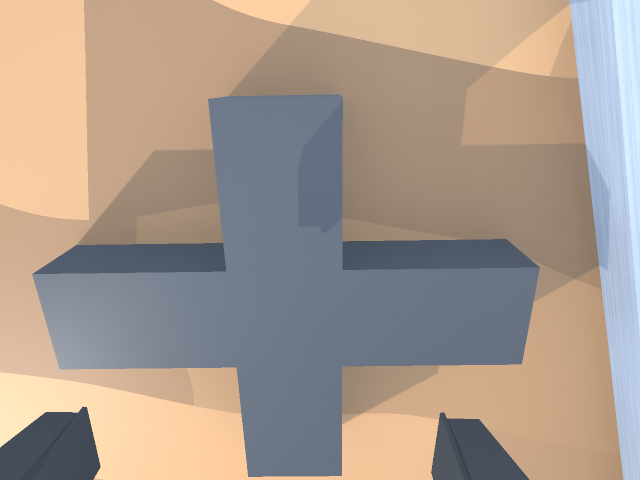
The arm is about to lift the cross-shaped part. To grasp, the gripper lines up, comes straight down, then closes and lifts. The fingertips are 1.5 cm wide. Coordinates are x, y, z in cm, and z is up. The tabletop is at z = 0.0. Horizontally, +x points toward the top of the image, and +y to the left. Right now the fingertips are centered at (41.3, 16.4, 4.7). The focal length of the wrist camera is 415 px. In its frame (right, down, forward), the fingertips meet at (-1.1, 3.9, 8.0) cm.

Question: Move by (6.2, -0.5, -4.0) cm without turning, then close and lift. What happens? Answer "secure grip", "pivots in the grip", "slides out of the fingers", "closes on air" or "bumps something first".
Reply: secure grip

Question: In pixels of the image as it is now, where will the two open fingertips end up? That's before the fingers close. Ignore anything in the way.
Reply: (154, 94) and (440, 98)

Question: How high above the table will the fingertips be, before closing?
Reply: 0.7 cm
